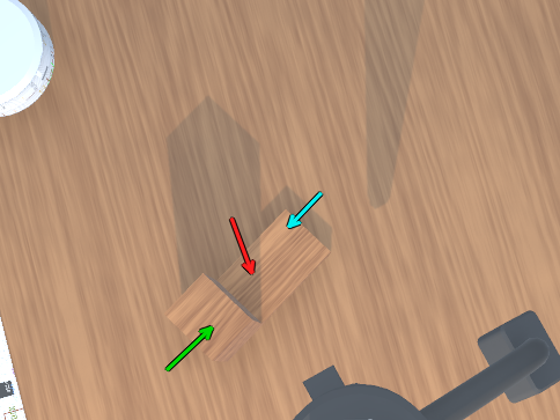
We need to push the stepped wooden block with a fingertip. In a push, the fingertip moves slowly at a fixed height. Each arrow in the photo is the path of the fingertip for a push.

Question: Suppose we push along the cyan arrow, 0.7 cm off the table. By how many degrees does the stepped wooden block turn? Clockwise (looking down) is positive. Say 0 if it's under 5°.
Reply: 0
